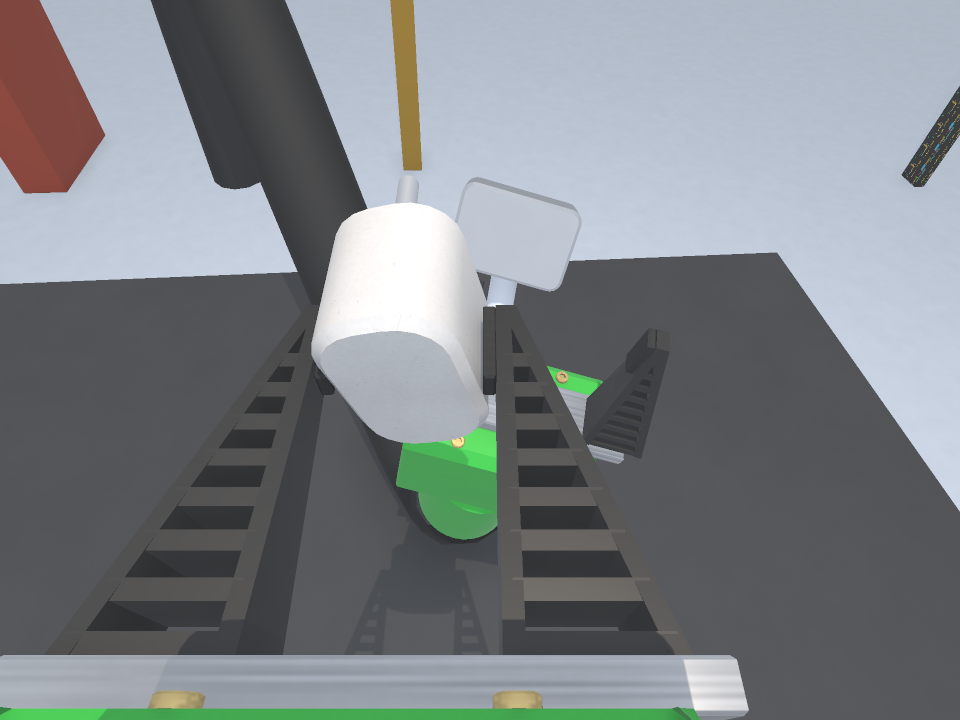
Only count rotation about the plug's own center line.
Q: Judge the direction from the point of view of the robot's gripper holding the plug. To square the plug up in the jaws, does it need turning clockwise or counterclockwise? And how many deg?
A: 13 degrees clockwise
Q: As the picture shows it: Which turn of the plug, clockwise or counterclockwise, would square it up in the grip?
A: clockwise
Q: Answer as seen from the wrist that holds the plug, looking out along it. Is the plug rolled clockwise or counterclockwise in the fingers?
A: counterclockwise
